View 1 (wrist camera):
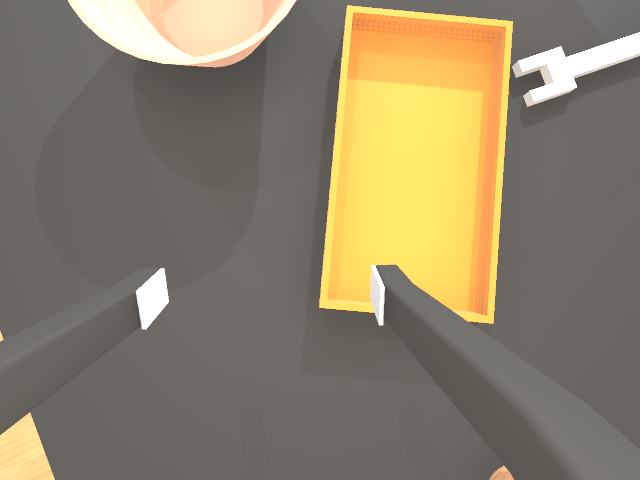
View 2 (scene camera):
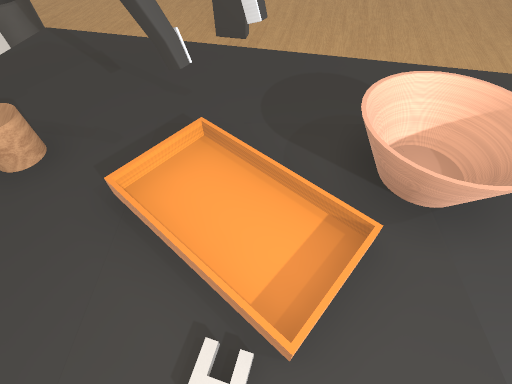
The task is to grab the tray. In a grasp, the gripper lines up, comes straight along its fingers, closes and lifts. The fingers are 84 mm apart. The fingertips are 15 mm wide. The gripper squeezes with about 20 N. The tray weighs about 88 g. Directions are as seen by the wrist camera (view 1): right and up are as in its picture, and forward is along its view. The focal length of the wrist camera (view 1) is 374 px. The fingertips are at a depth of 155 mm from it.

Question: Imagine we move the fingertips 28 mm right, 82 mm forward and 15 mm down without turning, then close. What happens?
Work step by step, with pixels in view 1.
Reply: Open fingertips: (264, 292) and (397, 290)
Their height above the table: 5 mm
Way in: a finger hits the tray at (408, 314).
Answer: A finger hits the tray on the way in.

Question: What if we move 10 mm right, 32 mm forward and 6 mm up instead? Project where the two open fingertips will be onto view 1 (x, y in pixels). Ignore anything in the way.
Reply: (212, 266) and (381, 263)

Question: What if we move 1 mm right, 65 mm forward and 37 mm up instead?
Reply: (214, 208) and (357, 207)

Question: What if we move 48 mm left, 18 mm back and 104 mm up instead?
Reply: (16, 5) and (246, 4)

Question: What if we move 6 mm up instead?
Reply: (167, 269) and (370, 266)
